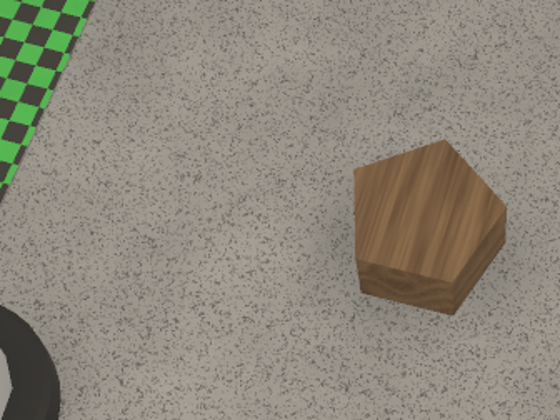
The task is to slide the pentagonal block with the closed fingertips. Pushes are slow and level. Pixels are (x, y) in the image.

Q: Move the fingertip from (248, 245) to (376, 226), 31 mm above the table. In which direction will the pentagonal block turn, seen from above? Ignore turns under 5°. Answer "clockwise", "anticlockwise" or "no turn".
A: no turn
